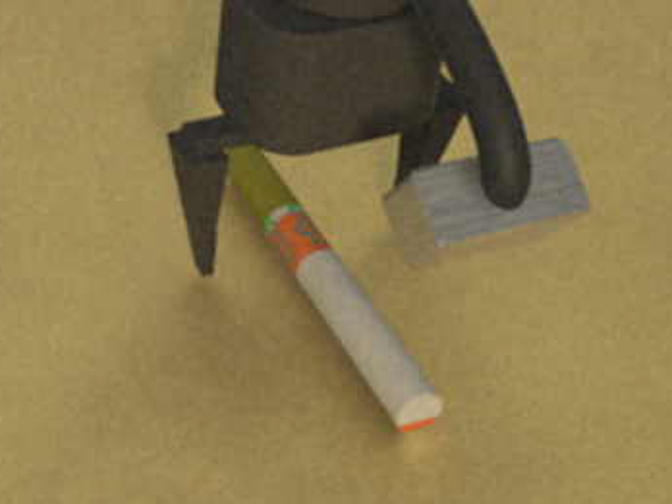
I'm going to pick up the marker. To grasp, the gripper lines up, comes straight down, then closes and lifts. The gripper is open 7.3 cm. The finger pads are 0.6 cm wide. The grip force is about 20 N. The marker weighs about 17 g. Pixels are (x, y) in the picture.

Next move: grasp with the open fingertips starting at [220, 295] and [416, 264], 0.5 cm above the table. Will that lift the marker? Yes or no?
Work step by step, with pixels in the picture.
Way in: clear.
The fingers overlap it by 1.1 cm from their tips.
Width at the pads: 1.6 cm
Once gripped, the pads press on it head-on.
Weight: about 17 g
Center of mass: [321, 273], 0.0 cm horizontally from the middle of where it's gripped
The pads can hold that.
Answer: Yes
